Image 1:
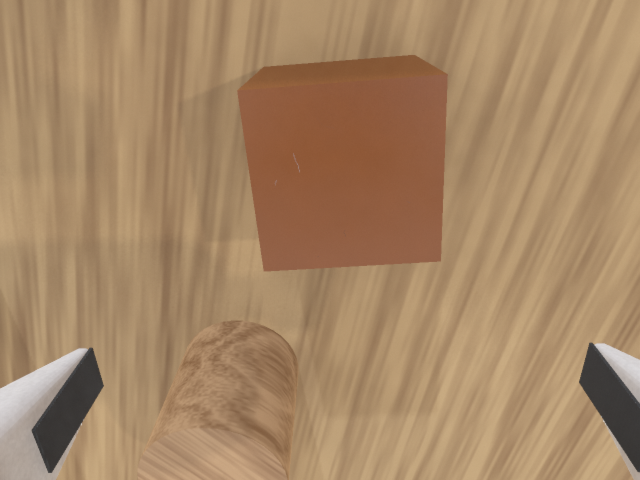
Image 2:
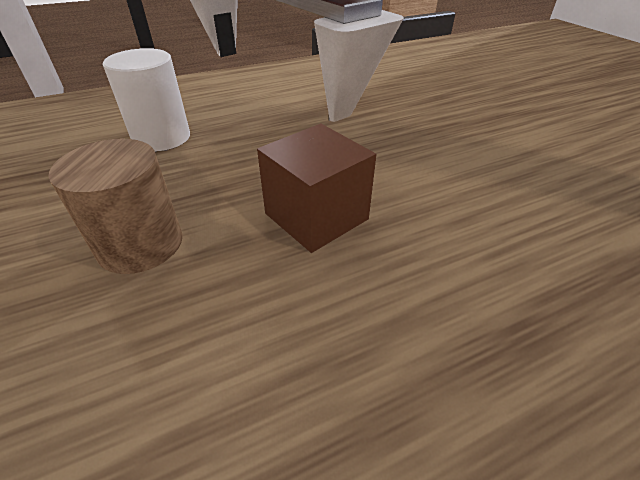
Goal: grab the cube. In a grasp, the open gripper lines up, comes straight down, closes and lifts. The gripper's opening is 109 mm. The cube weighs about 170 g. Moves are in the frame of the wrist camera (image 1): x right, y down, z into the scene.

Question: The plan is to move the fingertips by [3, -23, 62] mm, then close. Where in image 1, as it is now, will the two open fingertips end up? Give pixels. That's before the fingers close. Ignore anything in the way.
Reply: [187, 257] and [495, 252]

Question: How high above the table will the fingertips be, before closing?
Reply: 42 mm

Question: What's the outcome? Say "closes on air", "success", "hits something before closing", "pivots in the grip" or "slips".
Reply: success

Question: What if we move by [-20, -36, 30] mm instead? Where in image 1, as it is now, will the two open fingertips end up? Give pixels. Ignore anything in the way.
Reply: [75, 215] and [454, 208]

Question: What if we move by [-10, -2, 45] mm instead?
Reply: [132, 322] and [474, 318]

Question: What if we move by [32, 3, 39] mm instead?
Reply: [261, 344] and [619, 341]

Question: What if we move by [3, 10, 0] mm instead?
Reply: [114, 412] and [599, 410]

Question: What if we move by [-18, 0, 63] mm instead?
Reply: [129, 320] and [435, 317]

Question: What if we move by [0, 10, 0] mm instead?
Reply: [98, 409] and [583, 406]
